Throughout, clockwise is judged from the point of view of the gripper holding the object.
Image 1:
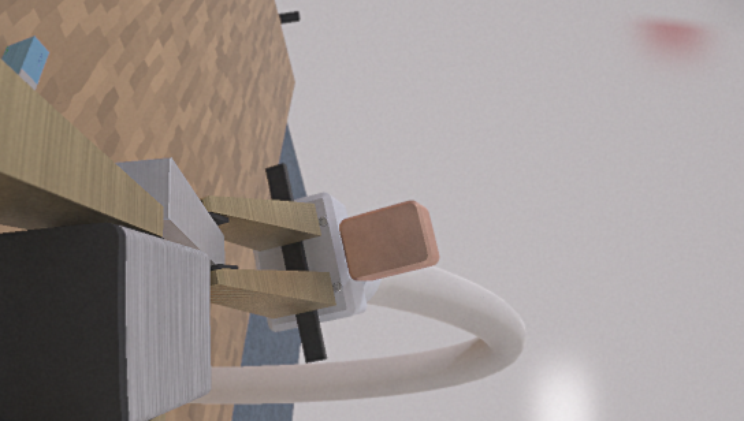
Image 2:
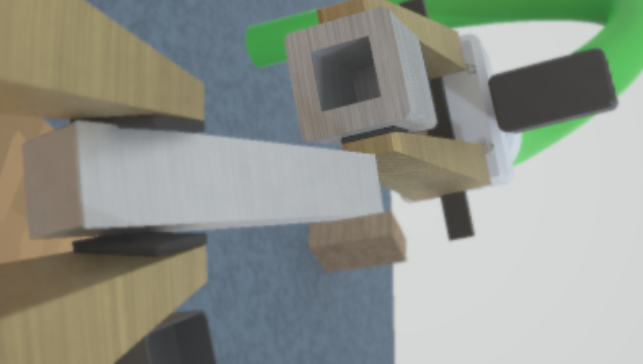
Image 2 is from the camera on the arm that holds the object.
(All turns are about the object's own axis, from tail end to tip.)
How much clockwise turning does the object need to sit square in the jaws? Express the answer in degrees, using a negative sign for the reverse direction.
+10
